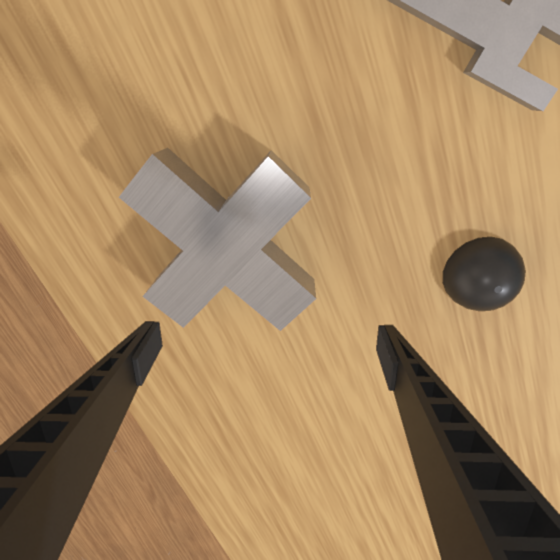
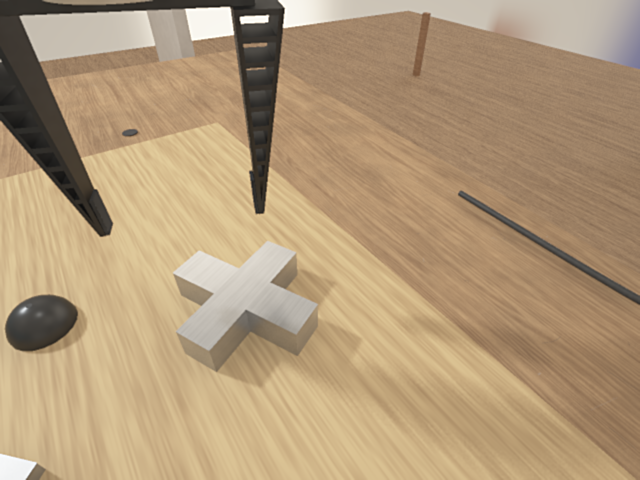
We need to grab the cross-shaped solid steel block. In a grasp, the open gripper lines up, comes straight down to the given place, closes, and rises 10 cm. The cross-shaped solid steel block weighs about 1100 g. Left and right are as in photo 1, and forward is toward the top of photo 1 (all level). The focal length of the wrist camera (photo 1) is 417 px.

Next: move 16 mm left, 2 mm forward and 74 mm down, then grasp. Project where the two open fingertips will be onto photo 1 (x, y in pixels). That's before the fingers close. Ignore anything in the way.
(171, 263) and (326, 264)

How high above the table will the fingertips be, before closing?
11 mm

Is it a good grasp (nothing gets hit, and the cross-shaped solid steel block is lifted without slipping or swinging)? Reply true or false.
false

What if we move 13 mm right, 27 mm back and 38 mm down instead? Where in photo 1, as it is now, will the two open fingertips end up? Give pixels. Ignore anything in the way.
(212, 340) and (384, 343)

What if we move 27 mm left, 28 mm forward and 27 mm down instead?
(112, 247) and (310, 249)

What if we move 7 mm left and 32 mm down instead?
(166, 298) and (350, 301)

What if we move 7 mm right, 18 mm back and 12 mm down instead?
(189, 352) and (384, 356)

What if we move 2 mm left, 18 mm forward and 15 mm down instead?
(162, 280) and (370, 283)

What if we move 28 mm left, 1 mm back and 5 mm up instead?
(91, 341) and (309, 344)

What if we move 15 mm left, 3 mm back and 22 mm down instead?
(144, 313) and (335, 316)

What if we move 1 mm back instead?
(161, 336) and (376, 339)
